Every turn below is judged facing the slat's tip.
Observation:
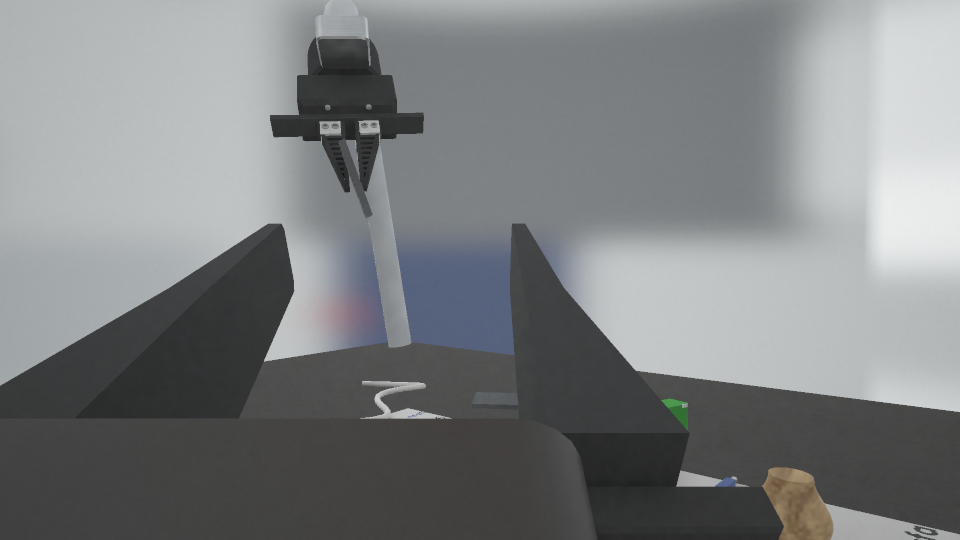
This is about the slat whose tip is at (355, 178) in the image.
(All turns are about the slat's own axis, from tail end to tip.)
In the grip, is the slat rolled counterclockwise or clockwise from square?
counterclockwise
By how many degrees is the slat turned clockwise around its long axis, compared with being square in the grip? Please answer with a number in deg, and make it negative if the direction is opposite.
-16
